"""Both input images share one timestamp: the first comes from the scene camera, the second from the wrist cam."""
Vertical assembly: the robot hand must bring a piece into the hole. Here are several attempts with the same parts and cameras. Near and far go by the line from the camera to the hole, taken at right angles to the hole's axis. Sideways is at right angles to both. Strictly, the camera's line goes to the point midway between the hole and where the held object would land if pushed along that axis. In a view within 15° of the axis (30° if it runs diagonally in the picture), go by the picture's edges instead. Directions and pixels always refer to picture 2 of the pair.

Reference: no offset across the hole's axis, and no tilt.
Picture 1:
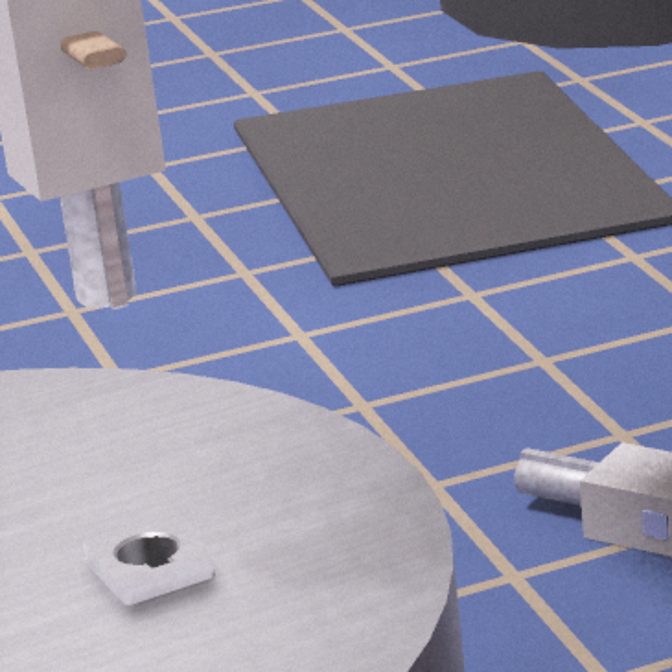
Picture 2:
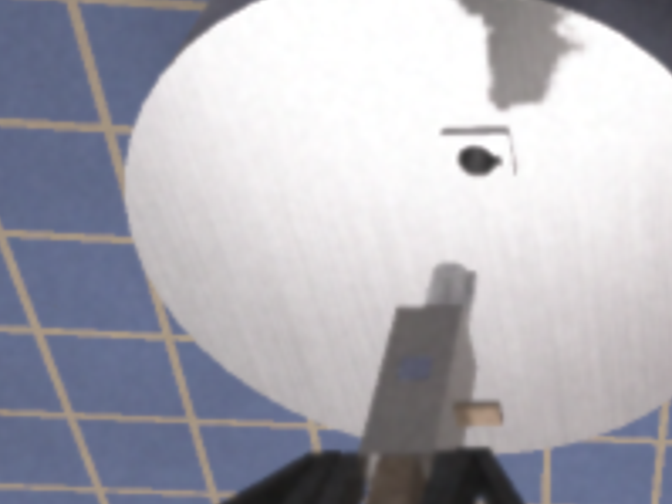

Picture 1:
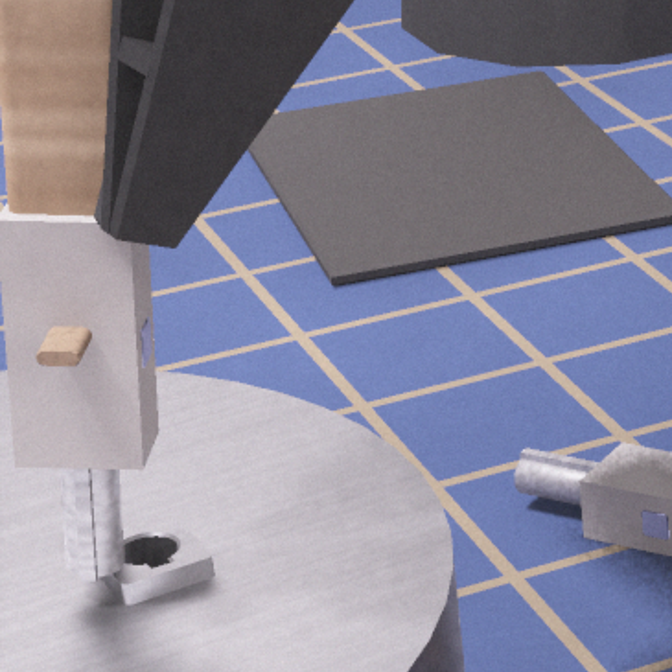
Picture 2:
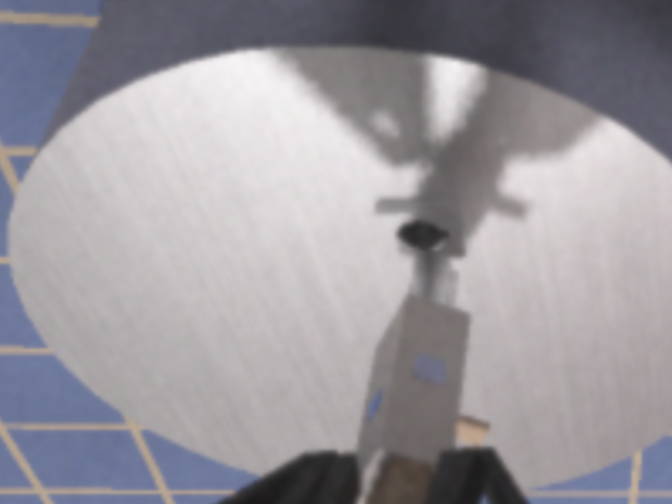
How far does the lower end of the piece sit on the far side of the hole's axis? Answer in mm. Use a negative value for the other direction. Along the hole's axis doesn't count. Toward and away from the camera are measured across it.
+4.4
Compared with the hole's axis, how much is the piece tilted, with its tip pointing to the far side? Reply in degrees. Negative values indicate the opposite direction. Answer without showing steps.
+5.1
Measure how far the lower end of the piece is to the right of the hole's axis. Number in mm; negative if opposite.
+2.0
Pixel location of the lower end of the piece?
(433, 265)
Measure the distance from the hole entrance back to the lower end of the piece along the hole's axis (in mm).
0.4

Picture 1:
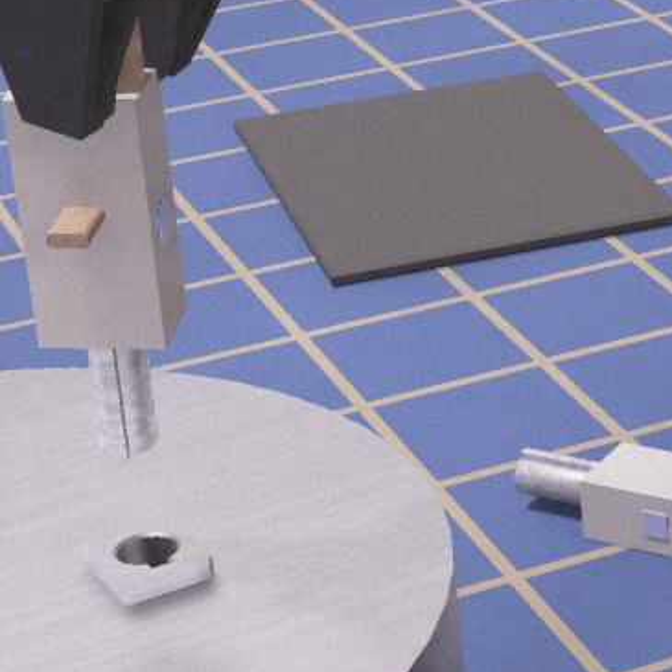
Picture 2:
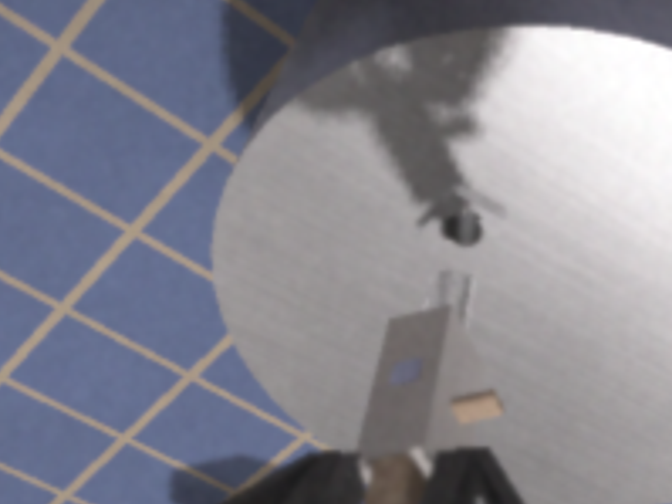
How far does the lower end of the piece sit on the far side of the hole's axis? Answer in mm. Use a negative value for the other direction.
0.0
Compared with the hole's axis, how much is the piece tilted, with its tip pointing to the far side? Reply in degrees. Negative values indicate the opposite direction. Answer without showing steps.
+2.6
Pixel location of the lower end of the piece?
(450, 283)
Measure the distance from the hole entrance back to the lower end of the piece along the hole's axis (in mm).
10.1

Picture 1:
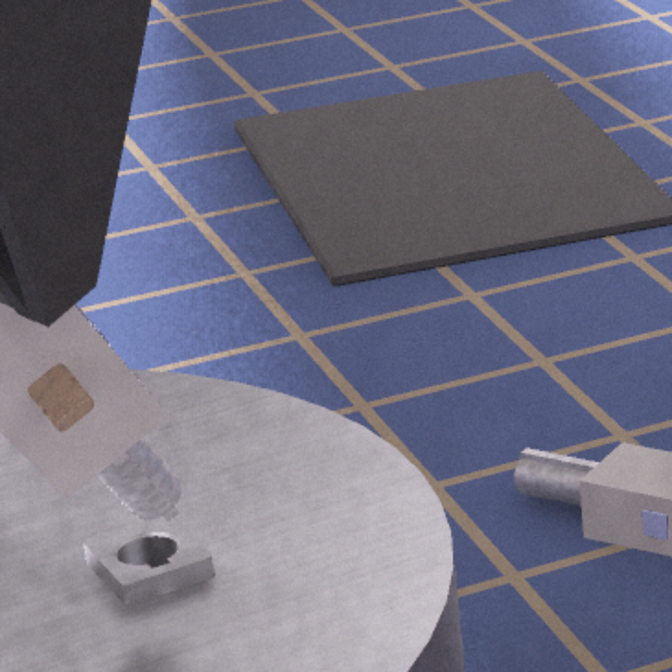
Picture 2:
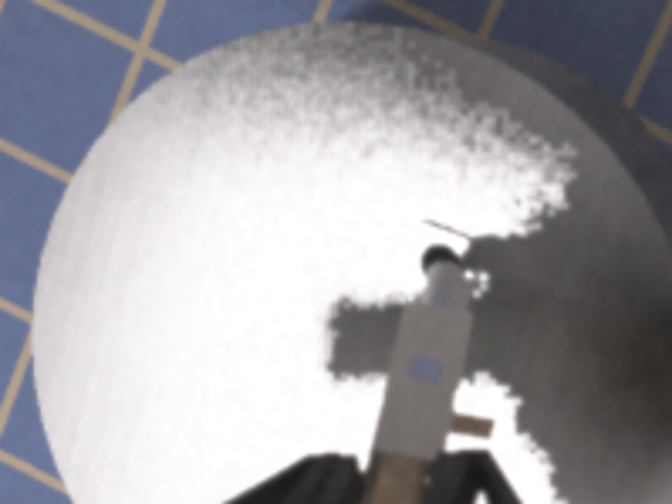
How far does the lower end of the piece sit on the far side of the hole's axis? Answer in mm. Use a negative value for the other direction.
-2.5
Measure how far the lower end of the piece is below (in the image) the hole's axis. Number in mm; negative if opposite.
+1.7
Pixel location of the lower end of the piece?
(446, 275)
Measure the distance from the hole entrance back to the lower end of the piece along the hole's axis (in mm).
6.2

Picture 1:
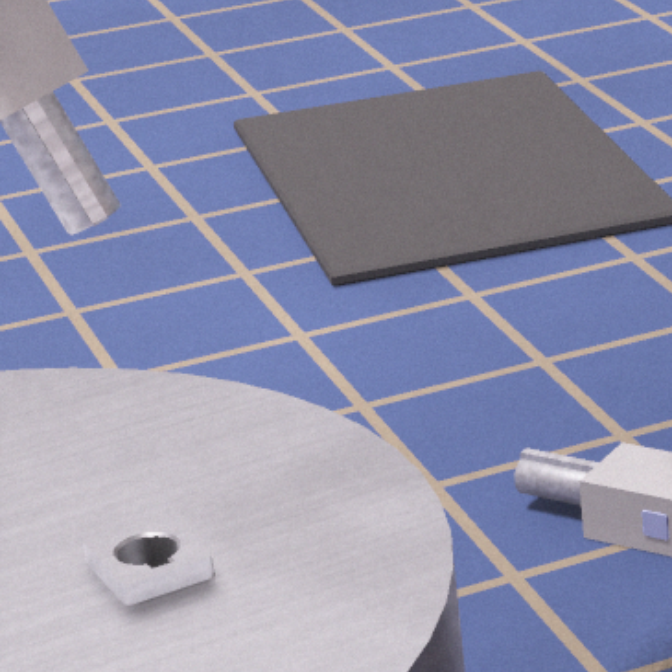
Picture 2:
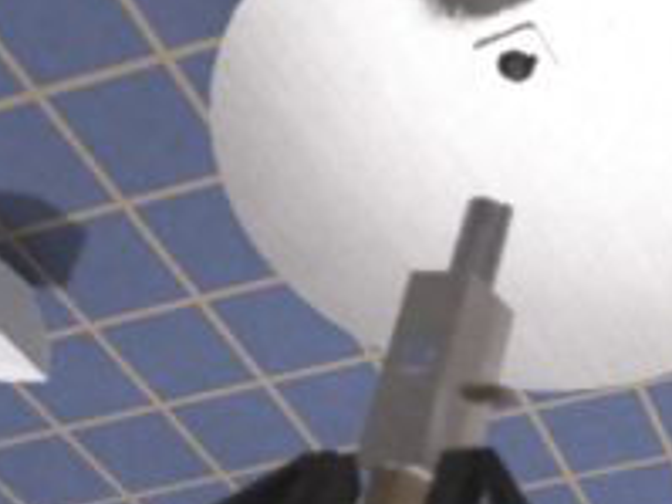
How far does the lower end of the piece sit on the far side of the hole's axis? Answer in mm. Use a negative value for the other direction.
0.0
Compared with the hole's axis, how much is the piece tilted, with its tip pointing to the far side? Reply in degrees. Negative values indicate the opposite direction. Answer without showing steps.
-24.8
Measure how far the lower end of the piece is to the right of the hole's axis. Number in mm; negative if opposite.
0.0
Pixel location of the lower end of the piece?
(487, 206)
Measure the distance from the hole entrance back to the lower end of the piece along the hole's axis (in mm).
30.2

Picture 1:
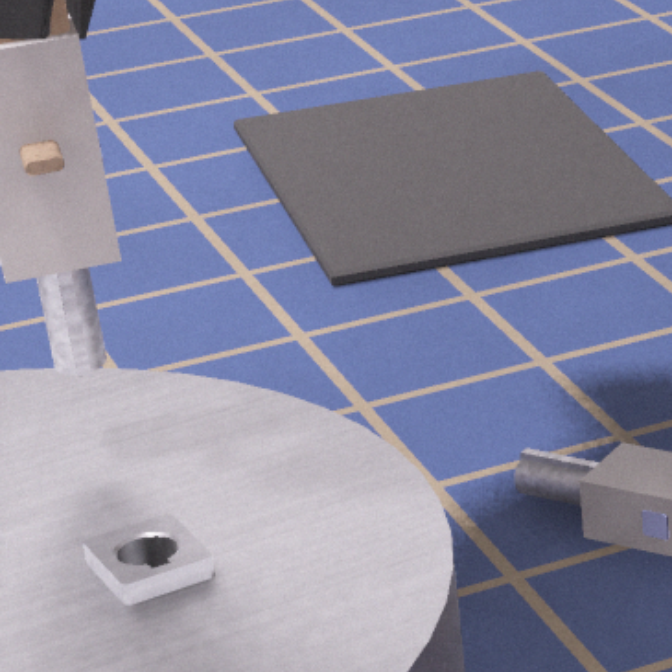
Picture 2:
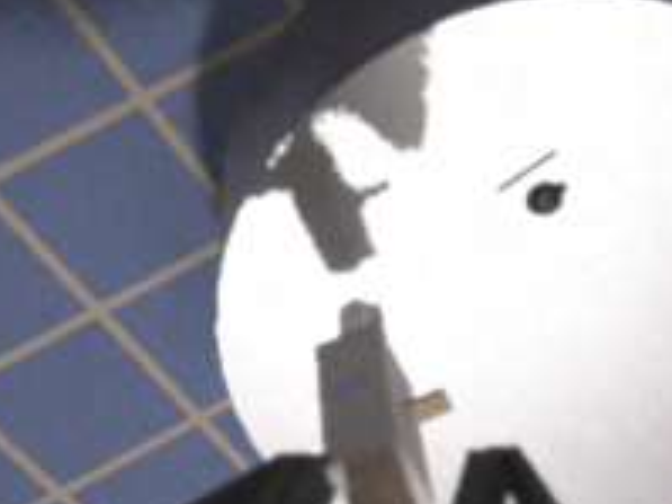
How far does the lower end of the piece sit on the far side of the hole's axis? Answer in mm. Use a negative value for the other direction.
+4.5
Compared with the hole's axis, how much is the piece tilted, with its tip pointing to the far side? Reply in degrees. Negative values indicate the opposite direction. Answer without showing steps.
-1.8
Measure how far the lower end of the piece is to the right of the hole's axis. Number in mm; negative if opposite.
-26.3
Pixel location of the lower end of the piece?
(356, 313)
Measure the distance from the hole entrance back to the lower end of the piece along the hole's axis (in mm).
6.1
